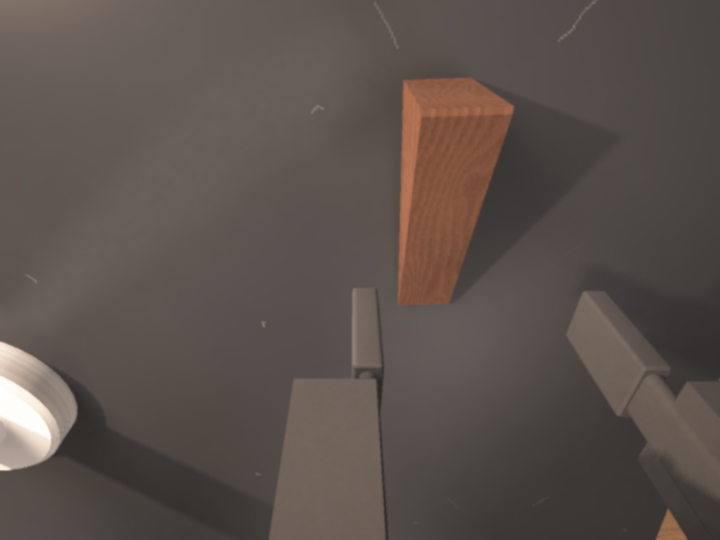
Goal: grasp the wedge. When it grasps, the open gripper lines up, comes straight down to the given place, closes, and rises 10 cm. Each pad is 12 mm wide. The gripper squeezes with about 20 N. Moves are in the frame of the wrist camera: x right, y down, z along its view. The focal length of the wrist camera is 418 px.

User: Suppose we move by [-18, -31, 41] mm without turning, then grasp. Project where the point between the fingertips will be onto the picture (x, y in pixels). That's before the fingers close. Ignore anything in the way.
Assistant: [390, 210]

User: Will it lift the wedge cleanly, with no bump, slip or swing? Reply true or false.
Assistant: false

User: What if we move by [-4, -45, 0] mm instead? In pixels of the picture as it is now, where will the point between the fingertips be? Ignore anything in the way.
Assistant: [458, 130]

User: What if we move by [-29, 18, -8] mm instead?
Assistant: [356, 394]

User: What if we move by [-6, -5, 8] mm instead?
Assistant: [443, 291]

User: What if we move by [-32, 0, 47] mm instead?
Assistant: [351, 299]

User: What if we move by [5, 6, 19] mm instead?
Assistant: [475, 326]

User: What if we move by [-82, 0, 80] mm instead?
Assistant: [237, 293]
